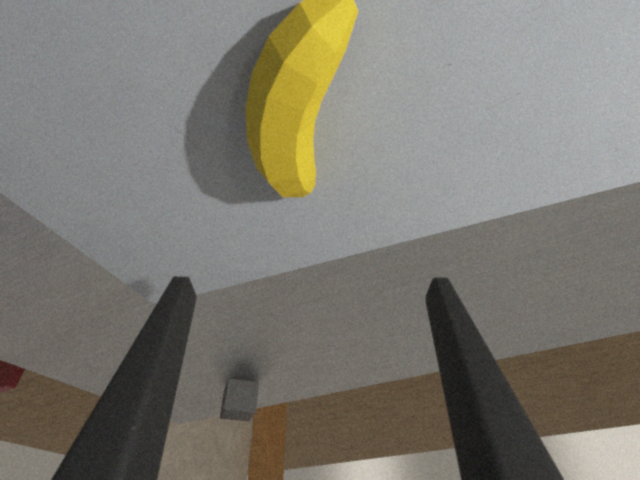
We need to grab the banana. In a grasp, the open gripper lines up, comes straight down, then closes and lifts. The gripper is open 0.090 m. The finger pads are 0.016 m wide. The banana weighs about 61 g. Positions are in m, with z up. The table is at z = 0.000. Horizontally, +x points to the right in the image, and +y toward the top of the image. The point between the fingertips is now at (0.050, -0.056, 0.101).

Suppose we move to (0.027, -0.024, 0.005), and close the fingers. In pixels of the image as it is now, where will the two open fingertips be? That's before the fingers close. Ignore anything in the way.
(169, 83) and (356, 86)

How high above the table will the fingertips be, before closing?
0.005 m

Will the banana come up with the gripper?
Yes.

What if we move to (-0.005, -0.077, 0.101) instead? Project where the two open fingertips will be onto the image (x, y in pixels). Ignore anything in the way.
(73, 315) and (289, 316)

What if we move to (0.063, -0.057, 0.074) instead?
(237, 236) and (446, 237)

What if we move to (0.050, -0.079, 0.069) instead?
(218, 258) and (406, 259)

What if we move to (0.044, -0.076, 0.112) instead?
(182, 336) and (407, 337)

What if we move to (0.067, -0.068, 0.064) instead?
(251, 234) and (442, 236)

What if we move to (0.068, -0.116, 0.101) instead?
(258, 354) and (438, 354)
